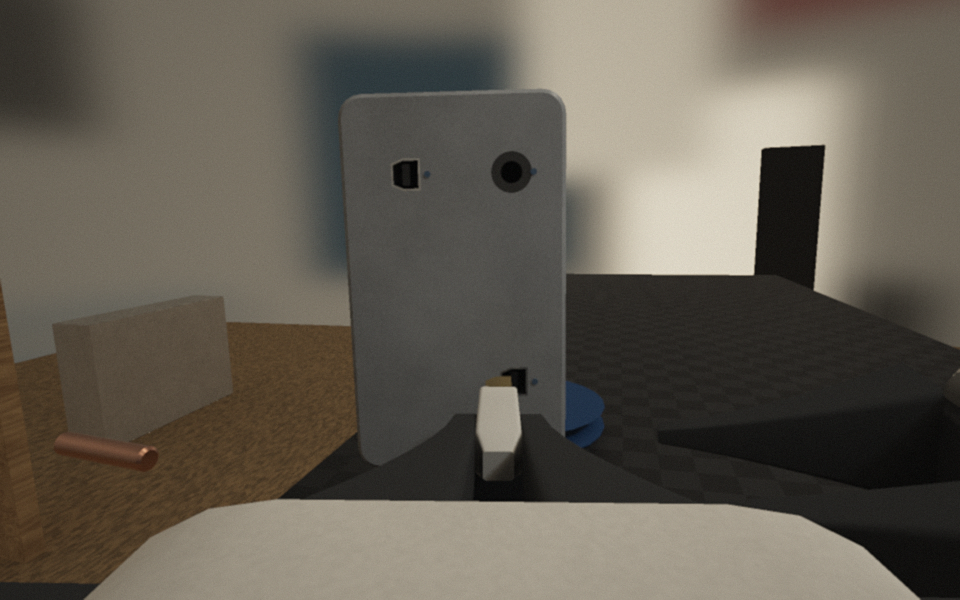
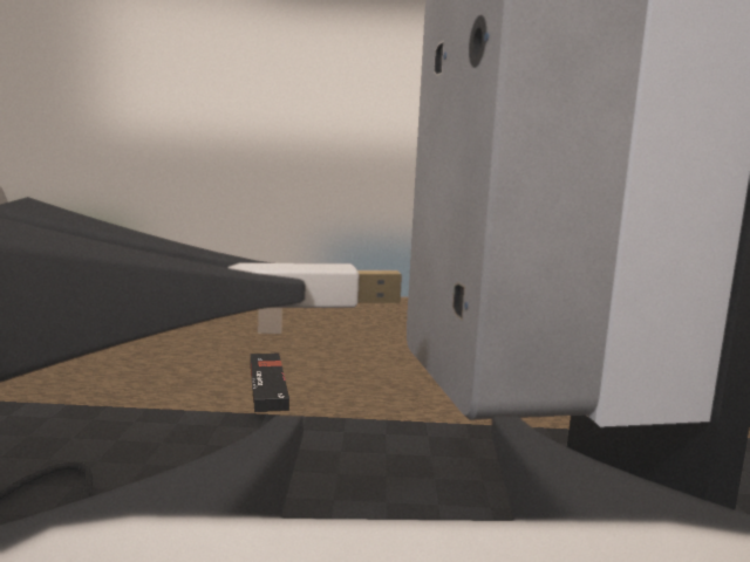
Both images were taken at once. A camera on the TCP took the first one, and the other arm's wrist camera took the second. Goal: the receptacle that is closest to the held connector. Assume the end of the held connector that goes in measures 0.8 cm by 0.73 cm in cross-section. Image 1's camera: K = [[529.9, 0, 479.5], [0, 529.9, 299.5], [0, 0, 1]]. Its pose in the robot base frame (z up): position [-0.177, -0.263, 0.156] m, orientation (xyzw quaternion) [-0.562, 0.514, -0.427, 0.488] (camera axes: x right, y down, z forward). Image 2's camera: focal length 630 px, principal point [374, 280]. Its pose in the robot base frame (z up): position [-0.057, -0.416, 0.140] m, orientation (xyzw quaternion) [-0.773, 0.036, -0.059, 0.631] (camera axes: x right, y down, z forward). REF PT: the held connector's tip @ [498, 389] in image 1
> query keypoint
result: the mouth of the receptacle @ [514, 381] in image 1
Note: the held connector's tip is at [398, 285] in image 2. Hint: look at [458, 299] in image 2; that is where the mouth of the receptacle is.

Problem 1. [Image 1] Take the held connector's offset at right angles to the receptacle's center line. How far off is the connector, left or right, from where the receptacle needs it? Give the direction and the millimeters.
5 mm left
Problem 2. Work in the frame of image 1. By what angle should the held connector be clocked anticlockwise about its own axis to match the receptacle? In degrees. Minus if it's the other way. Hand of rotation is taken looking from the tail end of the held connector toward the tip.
1
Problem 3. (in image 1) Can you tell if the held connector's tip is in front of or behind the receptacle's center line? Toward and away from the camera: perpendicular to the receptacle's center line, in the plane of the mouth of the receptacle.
in front
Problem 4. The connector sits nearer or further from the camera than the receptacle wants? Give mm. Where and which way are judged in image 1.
Nearer, 3 mm.
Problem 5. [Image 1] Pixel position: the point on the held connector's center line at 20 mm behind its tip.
[498, 414]
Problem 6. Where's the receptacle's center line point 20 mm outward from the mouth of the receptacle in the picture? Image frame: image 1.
[516, 403]
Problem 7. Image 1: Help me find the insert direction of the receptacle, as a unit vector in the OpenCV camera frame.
[0.03, -0.16, 0.99]
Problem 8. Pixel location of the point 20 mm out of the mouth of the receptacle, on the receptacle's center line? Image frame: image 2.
[386, 299]
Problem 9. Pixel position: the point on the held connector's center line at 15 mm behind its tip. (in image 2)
[343, 285]
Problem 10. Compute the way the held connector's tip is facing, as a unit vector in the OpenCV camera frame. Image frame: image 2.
[0.98, 0.00, 0.21]
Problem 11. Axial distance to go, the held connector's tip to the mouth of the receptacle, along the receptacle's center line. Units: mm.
16 mm
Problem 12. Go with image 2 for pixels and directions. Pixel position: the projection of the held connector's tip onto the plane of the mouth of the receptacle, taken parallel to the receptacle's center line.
[453, 285]
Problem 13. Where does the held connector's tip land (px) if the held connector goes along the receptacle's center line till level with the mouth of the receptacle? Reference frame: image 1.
[498, 373]
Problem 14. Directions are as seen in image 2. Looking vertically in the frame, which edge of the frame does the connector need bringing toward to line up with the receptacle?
The bottom edge
